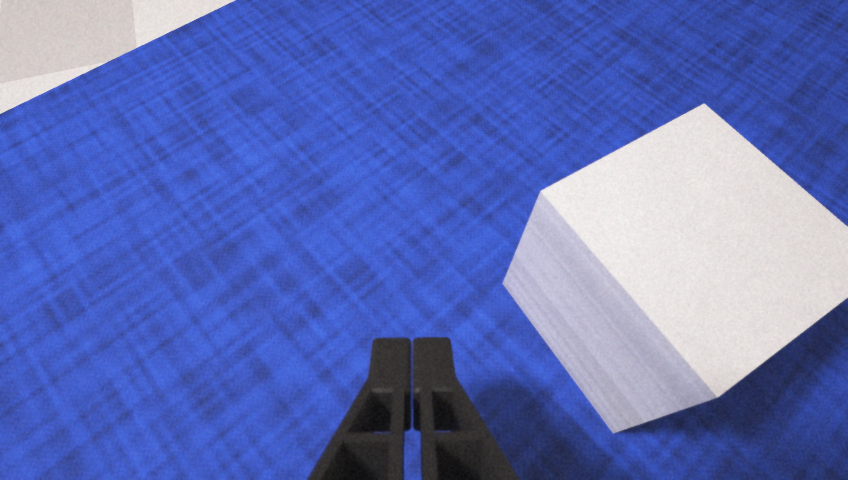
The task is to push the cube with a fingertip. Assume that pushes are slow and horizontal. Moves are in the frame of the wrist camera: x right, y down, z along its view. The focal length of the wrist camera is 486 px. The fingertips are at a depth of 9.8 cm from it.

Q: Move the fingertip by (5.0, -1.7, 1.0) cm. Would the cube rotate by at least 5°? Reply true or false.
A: false
